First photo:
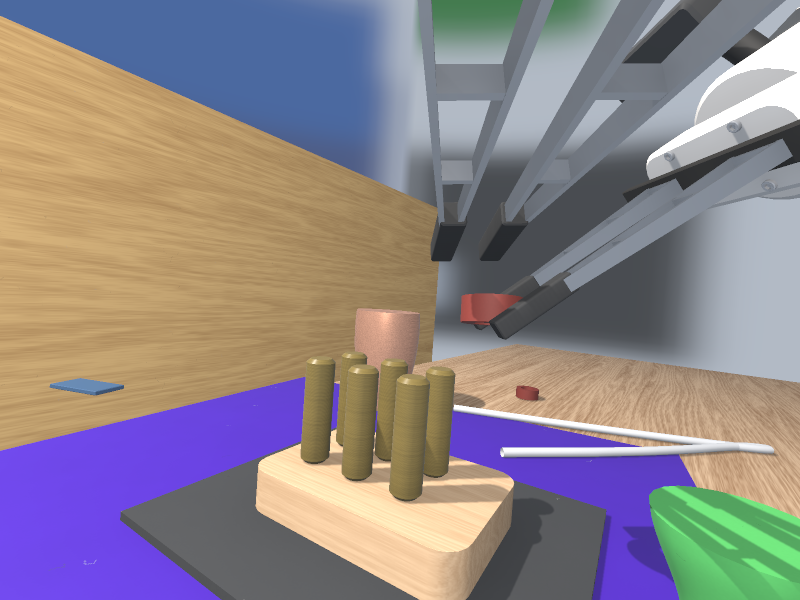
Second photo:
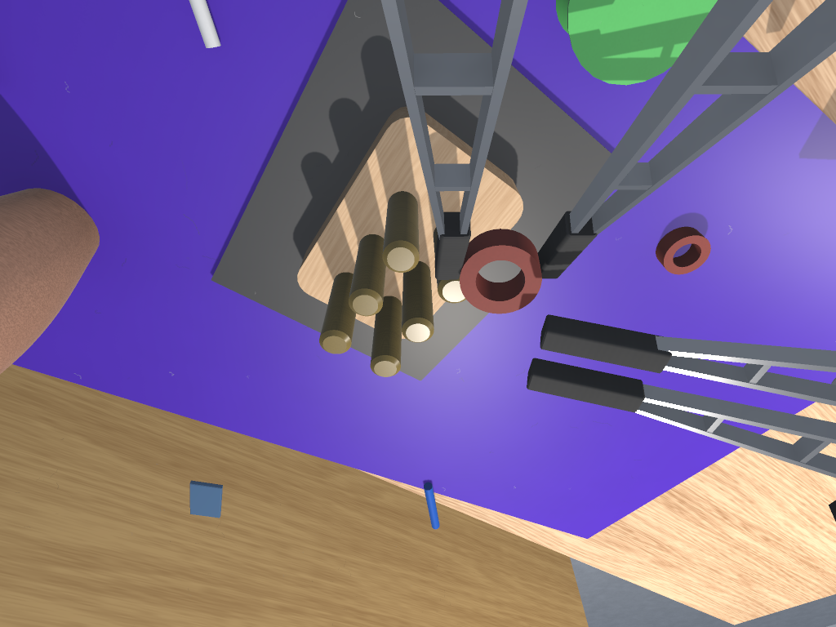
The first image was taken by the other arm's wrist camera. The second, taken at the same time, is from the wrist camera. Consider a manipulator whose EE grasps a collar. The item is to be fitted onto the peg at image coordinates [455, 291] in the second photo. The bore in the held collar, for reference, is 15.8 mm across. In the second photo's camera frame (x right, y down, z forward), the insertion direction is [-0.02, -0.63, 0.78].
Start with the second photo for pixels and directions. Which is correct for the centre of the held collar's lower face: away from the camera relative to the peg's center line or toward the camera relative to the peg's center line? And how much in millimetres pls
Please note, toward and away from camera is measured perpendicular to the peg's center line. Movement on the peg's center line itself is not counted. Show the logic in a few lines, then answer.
The second photo: leading end at (499, 263), peg at (455, 291)
The first photo: leading end at (491, 324), peg at (413, 376)
Let g be the gap along the axis, d the offset away from the second photo's camera, and s the offset to the right in the second photo
s ≈ 18.5 mm
In the second photo it looks -7.6 mm out along the axis: 0.57 g + 0.82 d - 0.07 s = -7.6
In the first photo it looks 24.7 mm out along the axis: 0.98 g - 0.07 d - 0.2 s = 24.7
Solving: g = 27.1 mm, d = -26.5 mm
Answer: Toward, 26.5 mm

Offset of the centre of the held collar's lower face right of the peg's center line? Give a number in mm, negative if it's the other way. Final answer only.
18.5

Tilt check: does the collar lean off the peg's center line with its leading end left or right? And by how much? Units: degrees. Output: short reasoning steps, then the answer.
Leading end at (499, 263)
10 mm back along its center line: (500, 279)
If it were straight, that would be at (503, 279)
The difference has a component of 3.8 px left
At about 3.12 px/mm, that's 3.8 / 3.12 = 1.2 mm
Its back end leans asin(1.2 / 10) = 7° that way, so its leading end points right
Answer: Right, 7°

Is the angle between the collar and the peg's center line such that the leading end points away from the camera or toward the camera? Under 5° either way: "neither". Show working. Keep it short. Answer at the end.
If it were straight, the collar would be seen about 33° from end-on
It's seen about 31° from end-on
Its back end leans 33 - 31 = 2° toward the camera, so its leading end points away from the camera
Answer: neither
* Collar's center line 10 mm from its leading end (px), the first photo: (492, 300)
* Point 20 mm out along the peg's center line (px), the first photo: (416, 332)
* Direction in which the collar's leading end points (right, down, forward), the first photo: [-0.06, 0.99, -0.11]
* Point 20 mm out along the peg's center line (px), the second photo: (459, 320)
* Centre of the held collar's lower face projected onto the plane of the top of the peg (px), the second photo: (488, 227)
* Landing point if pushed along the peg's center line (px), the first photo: (486, 386)
